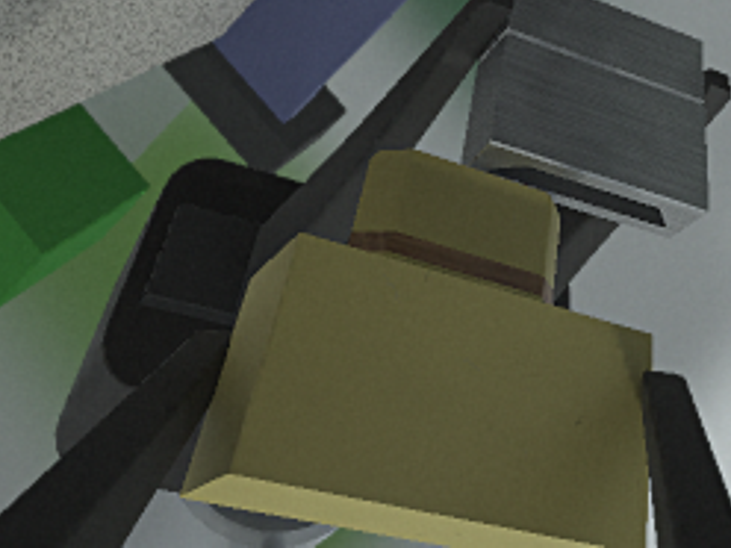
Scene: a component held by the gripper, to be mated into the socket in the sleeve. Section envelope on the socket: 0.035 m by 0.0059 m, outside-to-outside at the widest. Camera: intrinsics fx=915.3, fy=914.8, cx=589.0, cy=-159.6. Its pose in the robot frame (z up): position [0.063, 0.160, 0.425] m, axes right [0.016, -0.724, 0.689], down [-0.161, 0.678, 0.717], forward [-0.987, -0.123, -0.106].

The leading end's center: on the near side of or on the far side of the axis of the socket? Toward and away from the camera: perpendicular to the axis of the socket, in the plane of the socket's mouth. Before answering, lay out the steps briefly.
Leading end at (476,177), socket at (586,194)
Gap along the axis ≈ 2.0 mm
Pushed straight in, it lands at (478,165)
Its miss has a component of 17.5 px to the near side
Scale that way ≈ 2.86 px/mm
Offset = 17.5 / 2.86 = 6.1 mm
=> Near side
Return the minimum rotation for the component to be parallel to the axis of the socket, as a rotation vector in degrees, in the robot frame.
[1, 1, -3]
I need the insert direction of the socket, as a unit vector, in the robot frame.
[-0.61, -0.59, -0.52]
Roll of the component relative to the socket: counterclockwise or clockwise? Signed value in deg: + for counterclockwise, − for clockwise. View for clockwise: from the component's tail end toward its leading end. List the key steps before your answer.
Across its leading end, its midline runs from (385,147) to (561,205)
Matched to the socket, that would run from (384,148) to (563,204)
So it's rolled about 2° clockwise
=> -2
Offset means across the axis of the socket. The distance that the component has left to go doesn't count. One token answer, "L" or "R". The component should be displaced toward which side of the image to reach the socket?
R
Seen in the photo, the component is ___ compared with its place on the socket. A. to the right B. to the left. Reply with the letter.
B
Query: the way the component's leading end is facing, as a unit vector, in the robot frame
[-0.57, -0.63, -0.53]
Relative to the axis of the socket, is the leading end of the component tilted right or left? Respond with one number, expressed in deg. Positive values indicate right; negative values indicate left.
1
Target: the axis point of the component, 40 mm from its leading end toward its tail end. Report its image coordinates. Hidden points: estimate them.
(426,469)
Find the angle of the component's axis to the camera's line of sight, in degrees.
67 degrees
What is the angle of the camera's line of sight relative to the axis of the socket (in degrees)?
64 degrees
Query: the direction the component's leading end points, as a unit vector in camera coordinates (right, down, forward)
[0.08, -0.71, 0.70]
